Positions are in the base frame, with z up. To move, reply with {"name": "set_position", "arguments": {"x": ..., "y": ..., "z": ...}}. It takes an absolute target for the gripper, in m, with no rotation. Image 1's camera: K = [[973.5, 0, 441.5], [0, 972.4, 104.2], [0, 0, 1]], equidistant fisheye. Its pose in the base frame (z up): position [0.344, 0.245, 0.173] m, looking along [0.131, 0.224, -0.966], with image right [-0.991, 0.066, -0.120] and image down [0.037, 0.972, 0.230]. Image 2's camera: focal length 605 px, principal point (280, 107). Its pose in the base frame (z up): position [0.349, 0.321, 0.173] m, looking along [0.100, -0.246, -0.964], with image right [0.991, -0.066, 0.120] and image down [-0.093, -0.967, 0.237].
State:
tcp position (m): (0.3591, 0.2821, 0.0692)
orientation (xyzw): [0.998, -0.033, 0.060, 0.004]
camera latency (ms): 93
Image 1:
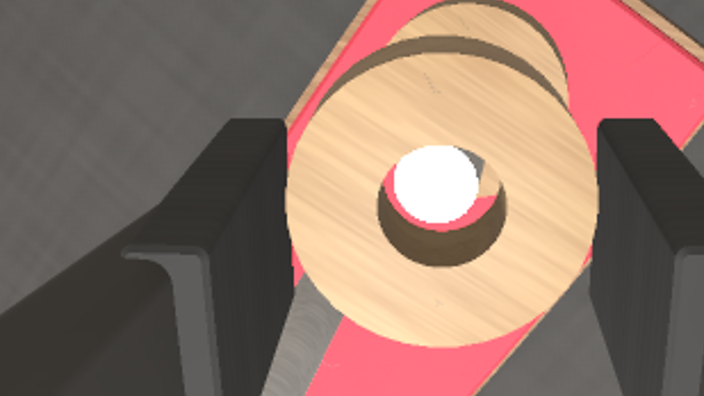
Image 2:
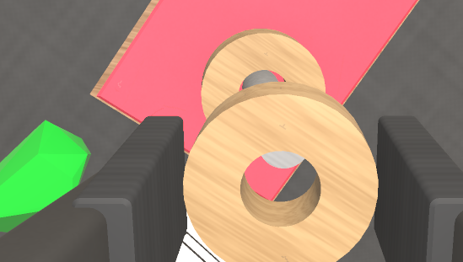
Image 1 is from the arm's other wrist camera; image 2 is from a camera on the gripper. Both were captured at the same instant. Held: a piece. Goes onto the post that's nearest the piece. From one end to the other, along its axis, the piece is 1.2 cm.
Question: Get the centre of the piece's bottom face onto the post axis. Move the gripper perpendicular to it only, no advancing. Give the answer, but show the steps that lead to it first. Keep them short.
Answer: Now at (0.3591, 0.2821, 0.0692)
Move by (0.0018, 0.0029, 0.0000)
x: 0.3591 + 0.0018 = 0.3609
y: 0.2821 + 0.0029 = 0.2850
z: 0.0692 + 0.0000 = 0.0692
Final answer: {"name": "set_position", "arguments": {"x": 0.3609, "y": 0.2850, "z": 0.0692}}
